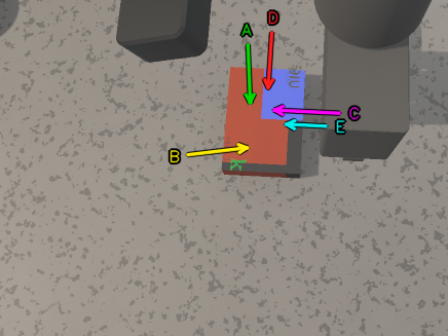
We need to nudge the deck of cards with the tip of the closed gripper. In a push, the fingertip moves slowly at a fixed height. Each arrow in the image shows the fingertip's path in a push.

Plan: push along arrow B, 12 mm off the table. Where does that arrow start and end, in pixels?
From (187, 154) to (247, 147)

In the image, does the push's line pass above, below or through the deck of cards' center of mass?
Below it

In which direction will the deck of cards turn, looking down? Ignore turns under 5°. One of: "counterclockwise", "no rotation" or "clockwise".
counterclockwise
